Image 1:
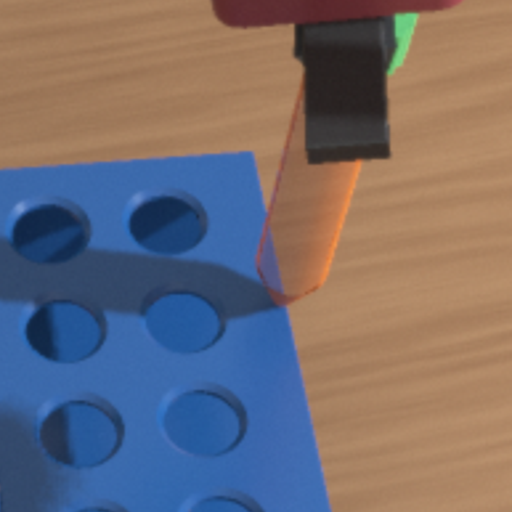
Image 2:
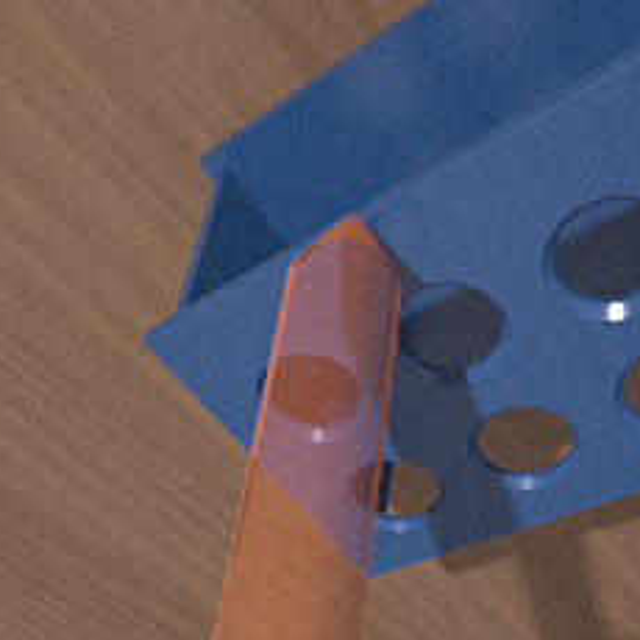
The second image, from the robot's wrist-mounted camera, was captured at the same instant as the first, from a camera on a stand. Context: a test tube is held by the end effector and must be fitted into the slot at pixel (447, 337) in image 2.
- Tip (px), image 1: [282, 299]
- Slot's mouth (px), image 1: [183, 316]
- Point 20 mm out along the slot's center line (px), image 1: [189, 269]
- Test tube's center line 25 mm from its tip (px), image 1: [297, 244]
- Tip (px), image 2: [353, 229]
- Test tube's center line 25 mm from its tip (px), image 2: [337, 332]
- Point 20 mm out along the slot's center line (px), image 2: [435, 421]
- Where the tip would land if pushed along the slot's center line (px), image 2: [354, 228]
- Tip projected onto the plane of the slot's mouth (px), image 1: [281, 299]
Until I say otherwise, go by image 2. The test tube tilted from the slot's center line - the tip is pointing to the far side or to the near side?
Far side
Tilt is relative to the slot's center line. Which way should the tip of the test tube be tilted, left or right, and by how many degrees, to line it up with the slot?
Right, 2 degrees
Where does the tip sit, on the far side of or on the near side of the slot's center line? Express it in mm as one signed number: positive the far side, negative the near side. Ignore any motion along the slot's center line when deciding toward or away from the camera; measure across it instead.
-17
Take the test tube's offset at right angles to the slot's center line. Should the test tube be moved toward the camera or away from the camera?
away from the camera
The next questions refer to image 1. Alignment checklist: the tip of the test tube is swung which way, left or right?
left
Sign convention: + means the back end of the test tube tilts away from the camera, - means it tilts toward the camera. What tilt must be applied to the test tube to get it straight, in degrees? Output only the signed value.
+3
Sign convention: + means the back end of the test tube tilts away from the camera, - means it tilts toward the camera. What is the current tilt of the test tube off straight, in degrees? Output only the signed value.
-3
